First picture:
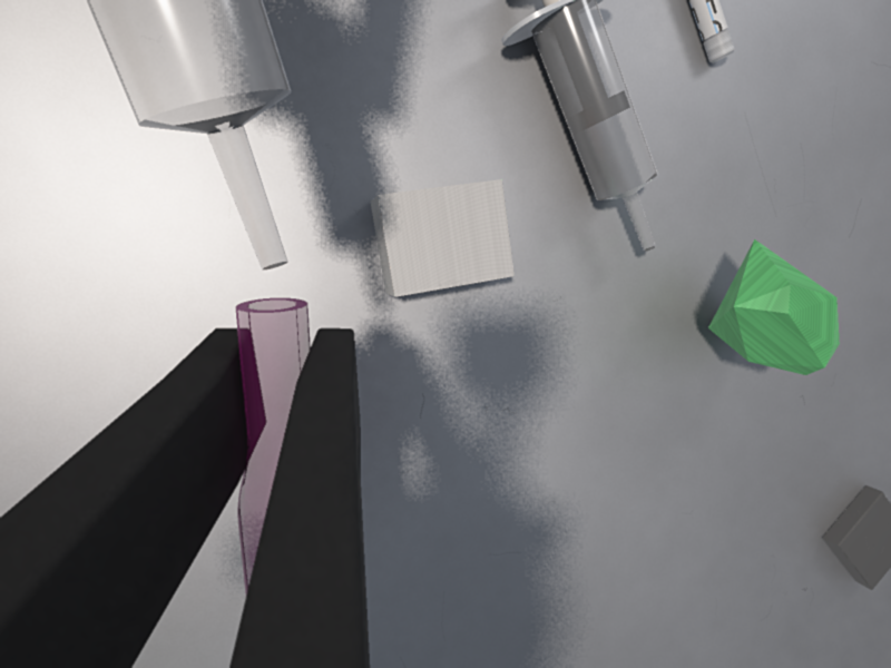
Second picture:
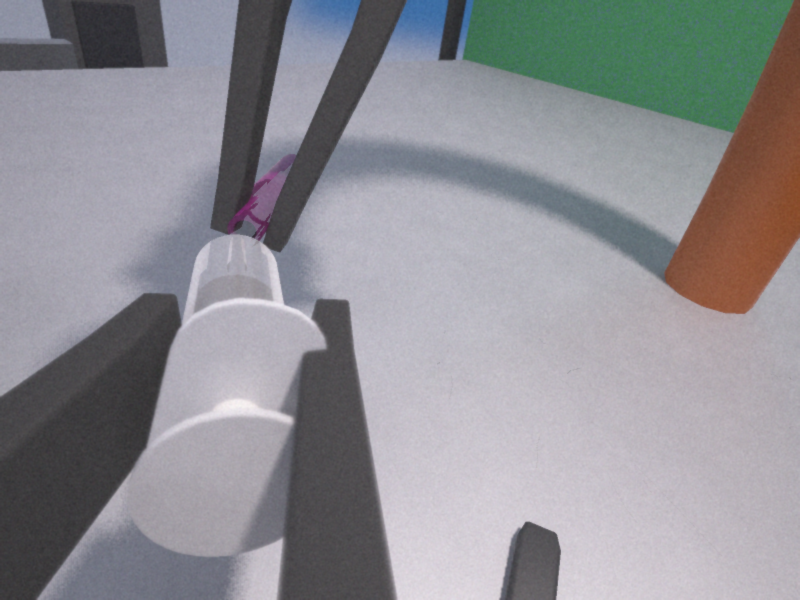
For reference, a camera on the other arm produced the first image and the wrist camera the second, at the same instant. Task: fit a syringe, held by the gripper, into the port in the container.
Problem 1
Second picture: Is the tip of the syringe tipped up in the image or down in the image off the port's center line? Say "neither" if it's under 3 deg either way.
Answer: neither
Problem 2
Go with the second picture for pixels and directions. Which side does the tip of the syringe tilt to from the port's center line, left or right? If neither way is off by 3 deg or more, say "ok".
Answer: left
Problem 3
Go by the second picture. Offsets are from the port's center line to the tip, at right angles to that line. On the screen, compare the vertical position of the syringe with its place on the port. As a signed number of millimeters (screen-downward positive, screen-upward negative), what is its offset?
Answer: +1.6 mm
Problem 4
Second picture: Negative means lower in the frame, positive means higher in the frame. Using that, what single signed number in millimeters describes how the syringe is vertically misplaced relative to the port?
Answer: -1.6 mm
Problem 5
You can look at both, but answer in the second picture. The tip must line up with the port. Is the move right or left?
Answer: right
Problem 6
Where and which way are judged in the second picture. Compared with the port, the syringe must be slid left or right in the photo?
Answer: Right
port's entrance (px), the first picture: [272, 304]
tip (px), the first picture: [275, 265]
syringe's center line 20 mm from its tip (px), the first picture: [229, 142]
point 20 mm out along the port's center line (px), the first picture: [262, 180]
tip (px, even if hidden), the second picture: [237, 242]
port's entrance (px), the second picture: [244, 231]
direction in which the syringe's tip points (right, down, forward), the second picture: [-0.29, -0.44, 0.85]
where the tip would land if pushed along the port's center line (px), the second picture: [242, 235]
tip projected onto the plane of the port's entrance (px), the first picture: [277, 302]
